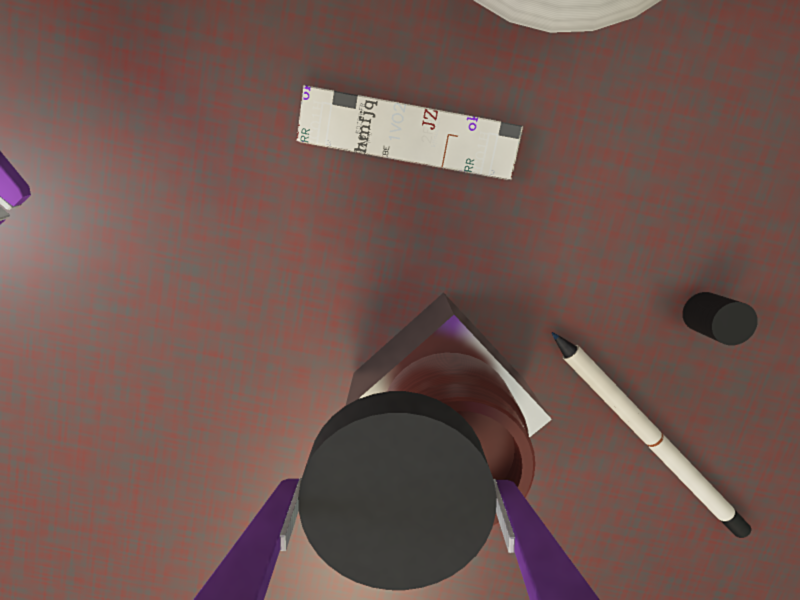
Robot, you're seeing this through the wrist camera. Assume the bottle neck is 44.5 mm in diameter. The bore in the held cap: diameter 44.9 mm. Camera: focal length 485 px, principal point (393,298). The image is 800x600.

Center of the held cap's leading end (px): (397,474)
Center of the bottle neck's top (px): (459,469)
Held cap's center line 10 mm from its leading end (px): (397,496)
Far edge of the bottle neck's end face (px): (466,532)
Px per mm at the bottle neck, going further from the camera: 3.1
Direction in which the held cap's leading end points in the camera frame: [0.00, -0.20, 0.98]
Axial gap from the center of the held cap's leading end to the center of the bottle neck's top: 7.4 mm
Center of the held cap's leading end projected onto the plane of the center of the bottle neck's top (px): (397,460)
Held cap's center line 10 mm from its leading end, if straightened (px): (396,496)
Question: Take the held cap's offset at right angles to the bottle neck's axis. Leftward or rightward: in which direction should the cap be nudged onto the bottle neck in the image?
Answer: Rightward
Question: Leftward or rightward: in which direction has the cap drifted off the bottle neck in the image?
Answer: Leftward
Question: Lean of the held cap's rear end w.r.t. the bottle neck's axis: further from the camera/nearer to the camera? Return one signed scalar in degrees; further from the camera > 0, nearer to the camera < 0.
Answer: 0
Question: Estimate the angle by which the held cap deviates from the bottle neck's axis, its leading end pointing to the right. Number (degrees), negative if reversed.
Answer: 0
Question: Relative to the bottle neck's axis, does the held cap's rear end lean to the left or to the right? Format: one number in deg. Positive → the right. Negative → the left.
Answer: 0
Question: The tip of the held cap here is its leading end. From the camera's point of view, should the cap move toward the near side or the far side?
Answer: Toward the far side.
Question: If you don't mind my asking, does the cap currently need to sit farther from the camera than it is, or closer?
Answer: farther
